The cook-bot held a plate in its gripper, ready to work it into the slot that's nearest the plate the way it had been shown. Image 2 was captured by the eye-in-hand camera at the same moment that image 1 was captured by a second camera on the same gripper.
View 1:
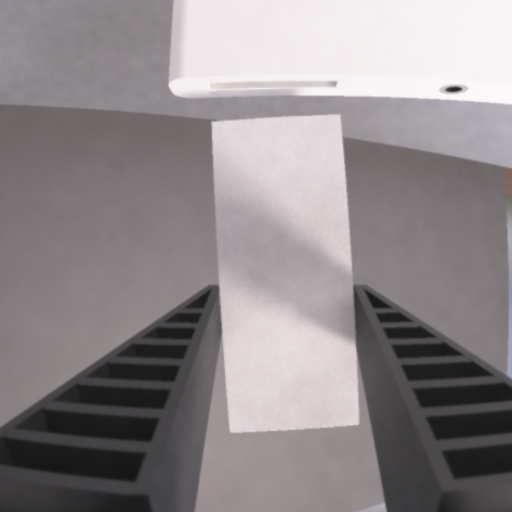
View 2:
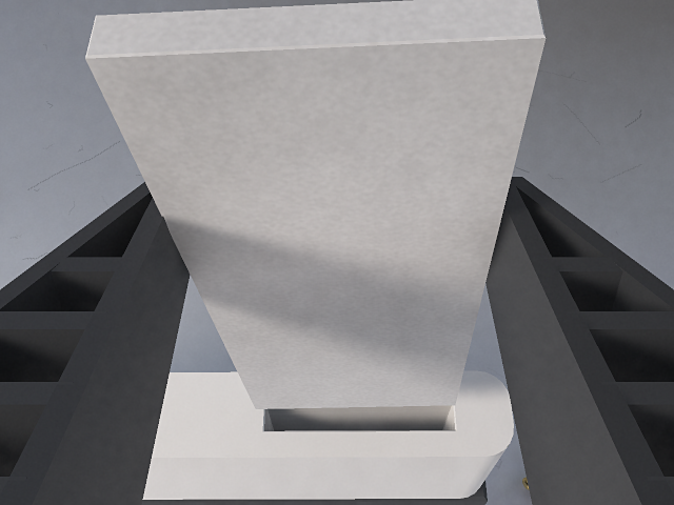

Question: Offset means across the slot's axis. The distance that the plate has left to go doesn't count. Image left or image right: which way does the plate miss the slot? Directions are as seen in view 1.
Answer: Image right
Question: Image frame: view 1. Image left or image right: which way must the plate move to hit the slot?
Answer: Image left
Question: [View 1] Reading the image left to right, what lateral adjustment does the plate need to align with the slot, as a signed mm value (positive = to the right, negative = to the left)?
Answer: -1.1 mm
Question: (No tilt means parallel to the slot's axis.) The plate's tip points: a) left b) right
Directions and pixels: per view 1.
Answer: a
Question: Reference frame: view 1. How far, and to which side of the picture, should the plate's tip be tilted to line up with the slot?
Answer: 3° to the right
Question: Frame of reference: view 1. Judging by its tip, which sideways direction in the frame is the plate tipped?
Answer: Left
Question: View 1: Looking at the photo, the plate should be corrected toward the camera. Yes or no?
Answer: Yes
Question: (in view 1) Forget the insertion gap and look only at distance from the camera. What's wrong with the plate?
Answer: Too far from the camera.
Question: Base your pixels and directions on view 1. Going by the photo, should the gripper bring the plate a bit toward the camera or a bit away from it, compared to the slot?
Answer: A bit toward the camera, 0.7 mm.
